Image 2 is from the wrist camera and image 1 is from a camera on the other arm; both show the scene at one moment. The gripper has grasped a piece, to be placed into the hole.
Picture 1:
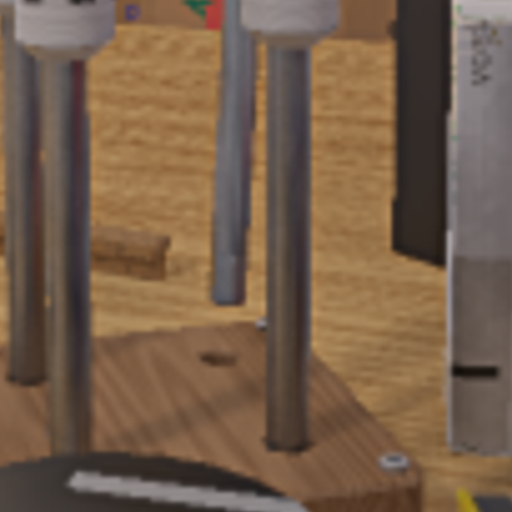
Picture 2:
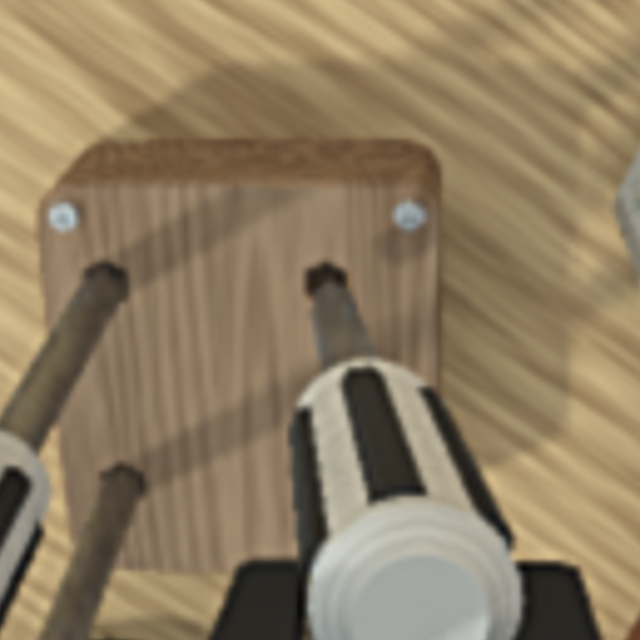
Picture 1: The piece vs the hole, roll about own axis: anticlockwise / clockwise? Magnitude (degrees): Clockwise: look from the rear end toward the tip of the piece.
Hard to tell from this view: somewhere between 8 degrees clockwise and 20 degrees anticlockwise. I'd look again from closer, or from another side.
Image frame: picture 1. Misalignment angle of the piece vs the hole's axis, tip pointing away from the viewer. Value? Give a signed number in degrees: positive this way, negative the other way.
-13
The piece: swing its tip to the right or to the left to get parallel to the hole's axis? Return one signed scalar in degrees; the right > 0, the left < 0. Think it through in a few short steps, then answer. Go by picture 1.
Tip at (226, 304)
50 mm back along its center line: (239, 48)
If it were straight, that would be at (226, 54)
The difference has a component of 13.6 px to the right
At about 5.17 px/mm, that's 13.6 / 5.17 = 2.6 mm
Its rear end leans asin(2.6 / 50) = 3° that way, so its tip points to the left
=> 3
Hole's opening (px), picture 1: (220, 357)
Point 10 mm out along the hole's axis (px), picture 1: (220, 308)
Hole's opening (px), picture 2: (326, 284)
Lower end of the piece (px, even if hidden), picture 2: (331, 302)
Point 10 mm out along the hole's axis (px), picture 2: (322, 305)
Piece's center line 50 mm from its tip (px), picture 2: (349, 367)
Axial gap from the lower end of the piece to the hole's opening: 10.6 mm
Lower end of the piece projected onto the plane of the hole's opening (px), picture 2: (335, 280)
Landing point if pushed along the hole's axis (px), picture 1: (226, 355)
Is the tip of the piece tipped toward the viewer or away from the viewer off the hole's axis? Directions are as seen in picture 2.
Away
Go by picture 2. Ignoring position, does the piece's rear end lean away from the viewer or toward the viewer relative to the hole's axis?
Toward
